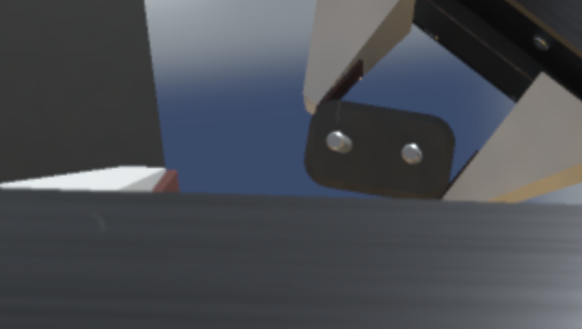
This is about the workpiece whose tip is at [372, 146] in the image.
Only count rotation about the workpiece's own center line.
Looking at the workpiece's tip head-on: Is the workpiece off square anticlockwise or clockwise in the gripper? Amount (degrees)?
29.2 degrees anticlockwise
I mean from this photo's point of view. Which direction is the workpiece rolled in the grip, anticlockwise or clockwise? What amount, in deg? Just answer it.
29.2 degrees anticlockwise
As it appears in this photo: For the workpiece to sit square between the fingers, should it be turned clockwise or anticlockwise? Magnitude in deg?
29.2 degrees clockwise
